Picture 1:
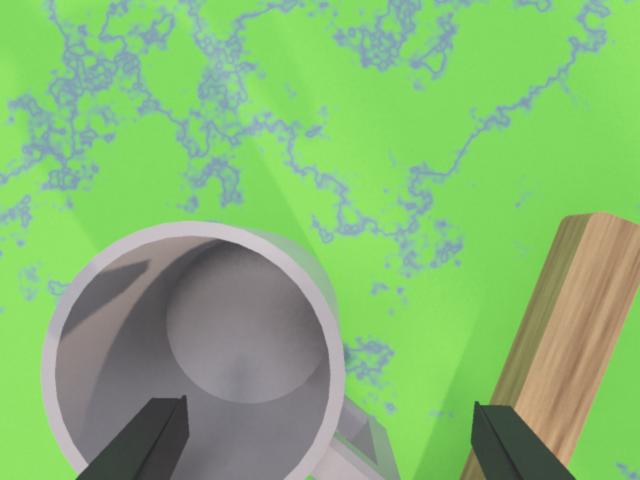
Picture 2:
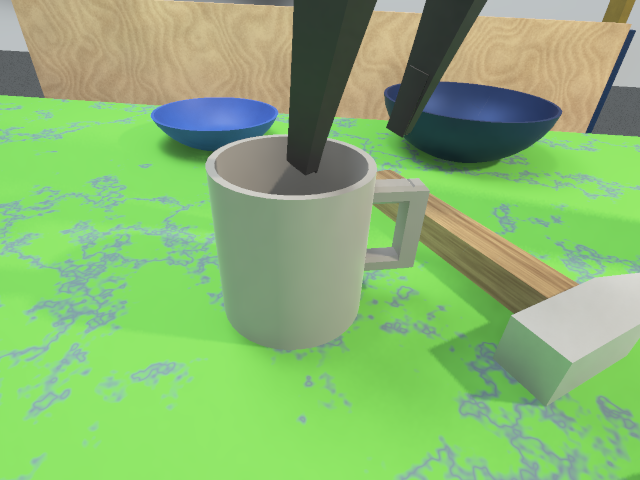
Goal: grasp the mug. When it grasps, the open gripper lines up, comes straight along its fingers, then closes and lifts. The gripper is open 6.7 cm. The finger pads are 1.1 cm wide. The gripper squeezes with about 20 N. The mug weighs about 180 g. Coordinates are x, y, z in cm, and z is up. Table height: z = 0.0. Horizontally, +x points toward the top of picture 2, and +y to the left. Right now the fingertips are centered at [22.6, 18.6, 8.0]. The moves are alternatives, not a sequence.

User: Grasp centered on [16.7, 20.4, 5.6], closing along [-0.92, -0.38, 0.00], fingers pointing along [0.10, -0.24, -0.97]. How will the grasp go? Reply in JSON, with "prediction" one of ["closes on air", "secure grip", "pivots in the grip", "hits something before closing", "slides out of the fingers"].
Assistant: {"prediction": "secure grip"}

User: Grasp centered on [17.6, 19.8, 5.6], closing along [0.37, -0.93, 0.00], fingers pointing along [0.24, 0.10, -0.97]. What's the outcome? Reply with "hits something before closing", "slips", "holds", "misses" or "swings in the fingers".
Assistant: slips

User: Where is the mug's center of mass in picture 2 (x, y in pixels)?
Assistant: [304, 246]

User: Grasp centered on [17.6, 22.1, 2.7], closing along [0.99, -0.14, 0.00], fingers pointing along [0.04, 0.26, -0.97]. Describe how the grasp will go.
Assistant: It's held firmly, and lifts cleanly.

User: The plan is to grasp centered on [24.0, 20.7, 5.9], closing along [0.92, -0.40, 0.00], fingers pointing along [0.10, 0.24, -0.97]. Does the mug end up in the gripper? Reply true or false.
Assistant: true
